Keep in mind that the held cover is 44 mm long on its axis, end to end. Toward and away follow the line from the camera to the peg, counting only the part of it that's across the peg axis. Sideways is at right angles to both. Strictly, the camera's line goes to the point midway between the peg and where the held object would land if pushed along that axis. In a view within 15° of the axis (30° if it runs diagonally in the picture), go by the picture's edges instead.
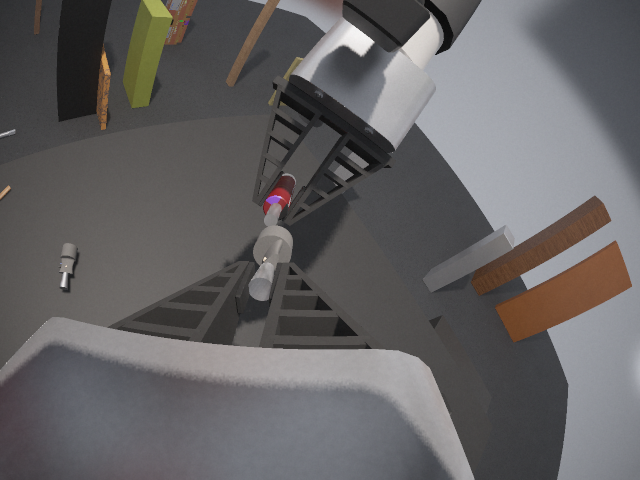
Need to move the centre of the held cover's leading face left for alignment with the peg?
Yes
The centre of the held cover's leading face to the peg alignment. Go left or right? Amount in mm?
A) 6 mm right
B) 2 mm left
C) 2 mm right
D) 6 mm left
D
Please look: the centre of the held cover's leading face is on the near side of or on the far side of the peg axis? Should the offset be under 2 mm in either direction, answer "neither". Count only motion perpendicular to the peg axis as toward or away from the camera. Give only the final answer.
Far side
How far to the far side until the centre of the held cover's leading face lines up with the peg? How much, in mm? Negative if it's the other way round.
-9
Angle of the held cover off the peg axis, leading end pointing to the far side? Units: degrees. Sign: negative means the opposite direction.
0
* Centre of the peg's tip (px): [270, 220]
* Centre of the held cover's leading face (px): [275, 241]
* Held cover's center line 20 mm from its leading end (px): [270, 259]
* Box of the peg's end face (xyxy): [263, 214, 277, 227]
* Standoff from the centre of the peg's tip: 0 mm
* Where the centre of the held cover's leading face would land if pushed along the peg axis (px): [275, 241]
